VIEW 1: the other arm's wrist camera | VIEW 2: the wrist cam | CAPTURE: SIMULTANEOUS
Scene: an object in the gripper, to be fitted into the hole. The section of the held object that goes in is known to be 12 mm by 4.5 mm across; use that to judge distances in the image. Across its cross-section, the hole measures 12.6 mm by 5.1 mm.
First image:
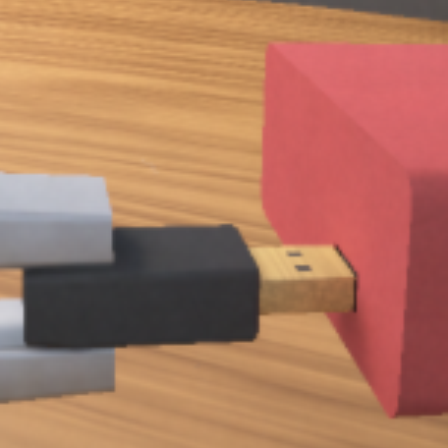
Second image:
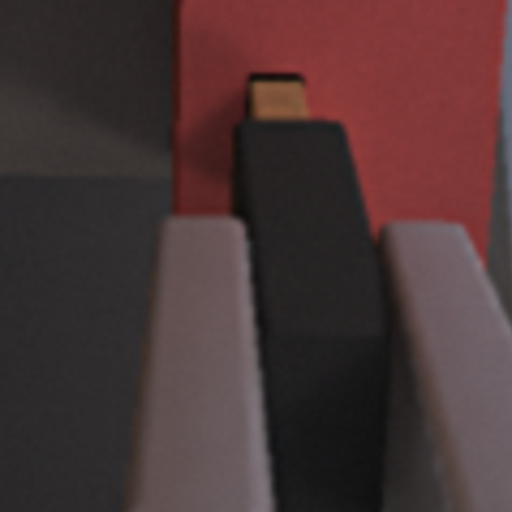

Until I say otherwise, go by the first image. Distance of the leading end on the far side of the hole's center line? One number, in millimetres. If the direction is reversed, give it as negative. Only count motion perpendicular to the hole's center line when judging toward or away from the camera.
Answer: -0.2
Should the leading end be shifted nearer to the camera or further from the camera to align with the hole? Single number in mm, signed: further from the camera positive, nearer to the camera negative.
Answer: 0.2
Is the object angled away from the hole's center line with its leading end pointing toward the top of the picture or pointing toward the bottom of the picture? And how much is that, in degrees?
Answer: 0°
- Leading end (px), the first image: [343, 277]
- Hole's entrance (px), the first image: [344, 276]
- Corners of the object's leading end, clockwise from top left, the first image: [333, 244], [356, 276], [354, 312], [331, 278]
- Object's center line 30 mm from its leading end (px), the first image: [97, 285]
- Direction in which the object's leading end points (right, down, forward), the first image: [0.97, -0.04, 0.24]
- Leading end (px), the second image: [273, 140]
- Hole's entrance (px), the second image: [273, 137]
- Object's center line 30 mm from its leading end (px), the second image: [308, 355]
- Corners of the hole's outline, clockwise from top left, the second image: [247, 73], [304, 74], [299, 199], [243, 198]
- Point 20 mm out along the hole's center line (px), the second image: [293, 266]
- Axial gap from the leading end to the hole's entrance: 0.2 mm
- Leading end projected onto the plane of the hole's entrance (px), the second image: [273, 139]
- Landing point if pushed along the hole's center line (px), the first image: [345, 277]
